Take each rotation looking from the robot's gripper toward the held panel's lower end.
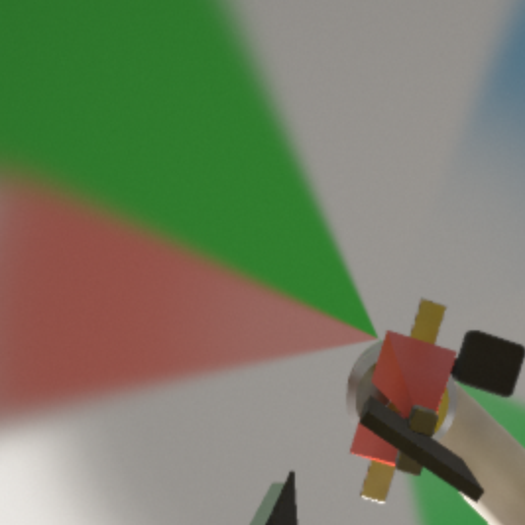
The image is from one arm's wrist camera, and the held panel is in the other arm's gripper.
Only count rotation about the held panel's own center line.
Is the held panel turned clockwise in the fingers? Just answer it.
no

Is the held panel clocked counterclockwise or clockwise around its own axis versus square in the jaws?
counterclockwise
